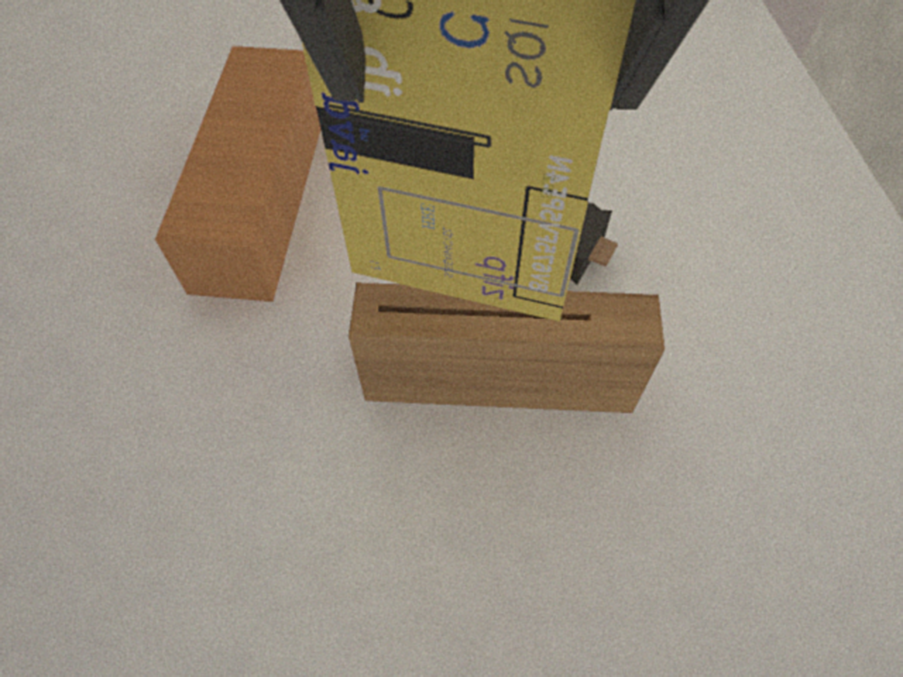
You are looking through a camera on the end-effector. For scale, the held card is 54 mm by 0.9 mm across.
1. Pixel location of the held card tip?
(453, 295)

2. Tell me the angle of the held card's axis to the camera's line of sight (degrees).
34

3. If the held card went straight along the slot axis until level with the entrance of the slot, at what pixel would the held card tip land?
(453, 311)

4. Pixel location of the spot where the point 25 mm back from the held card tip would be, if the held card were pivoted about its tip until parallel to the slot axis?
(453, 231)

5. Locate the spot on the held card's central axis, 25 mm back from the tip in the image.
(453, 231)

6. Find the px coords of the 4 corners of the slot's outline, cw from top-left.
(380, 305), (588, 313), (588, 320), (379, 311)

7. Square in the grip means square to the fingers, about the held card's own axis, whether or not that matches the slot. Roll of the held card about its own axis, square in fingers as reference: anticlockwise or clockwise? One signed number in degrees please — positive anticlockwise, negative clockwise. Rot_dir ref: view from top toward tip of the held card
-13

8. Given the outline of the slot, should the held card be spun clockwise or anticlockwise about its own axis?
Anticlockwise

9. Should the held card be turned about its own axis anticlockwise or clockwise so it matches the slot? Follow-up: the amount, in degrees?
13° anticlockwise

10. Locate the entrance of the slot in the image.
(483, 312)
